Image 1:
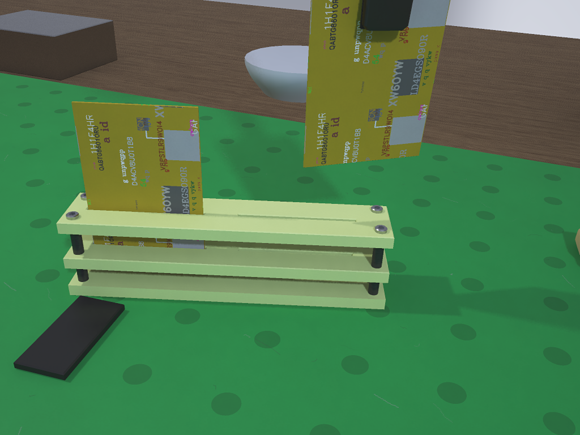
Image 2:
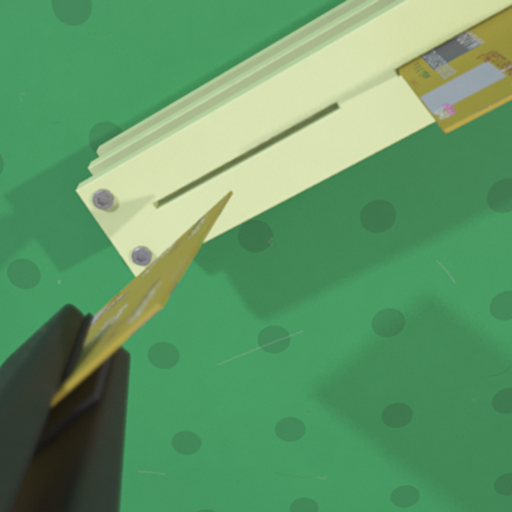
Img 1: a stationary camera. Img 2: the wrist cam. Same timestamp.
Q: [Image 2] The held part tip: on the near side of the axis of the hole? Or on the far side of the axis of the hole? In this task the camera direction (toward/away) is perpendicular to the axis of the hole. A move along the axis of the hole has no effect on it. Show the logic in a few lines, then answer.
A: Image 2: tip at (151, 265), hole at (243, 158)
Image 1: tip at (361, 161), hole at (297, 217)
Let g be the gap along the axis, d the offset away from image 2's camera, and s the offset to the right in image 2
s ≈ -19.1 mm
In image 2 it looks 25.5 mm out along the axis: 0.31 g + 0.94 d + 0.14 s = 25.5
In image 1 it looks 26.6 mm out along the axis: 0.87 g + 0.38 d + 0.3 s = 26.6
Solving: g = 28.1 mm, d = 20.7 mm
So: far side
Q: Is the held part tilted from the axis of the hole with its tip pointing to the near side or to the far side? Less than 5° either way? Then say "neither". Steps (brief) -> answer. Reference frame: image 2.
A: Tip at (151, 265)
50 mm back along its center line: (95, 336)
If it were straight, that would be at (123, 379)
The difference has a component of 35.6 px to the near side
At about 4.5 px/mm, that's 35.6 / 4.5 = 7.9 mm
Its back end leans asin(7.9 / 50) = 9° that way, so its tip points to the far side
So: far side
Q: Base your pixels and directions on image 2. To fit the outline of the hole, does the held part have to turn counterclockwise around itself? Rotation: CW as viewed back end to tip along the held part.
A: no
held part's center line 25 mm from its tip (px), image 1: (368, 112)
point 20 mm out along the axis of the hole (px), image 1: (298, 178)
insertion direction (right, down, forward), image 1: [-0.03, 0.87, 0.49]
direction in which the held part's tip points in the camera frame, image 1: [-0.02, 0.76, 0.65]
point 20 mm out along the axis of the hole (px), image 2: (242, 184)
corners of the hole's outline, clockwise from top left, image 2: (153, 203), (335, 103), (338, 110), (157, 209)
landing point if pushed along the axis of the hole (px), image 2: (162, 221)
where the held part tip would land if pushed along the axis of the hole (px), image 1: (356, 215)
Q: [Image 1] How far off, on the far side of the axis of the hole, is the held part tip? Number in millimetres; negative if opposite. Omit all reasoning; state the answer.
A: 6.1
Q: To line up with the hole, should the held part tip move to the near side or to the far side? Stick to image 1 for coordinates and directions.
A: near side
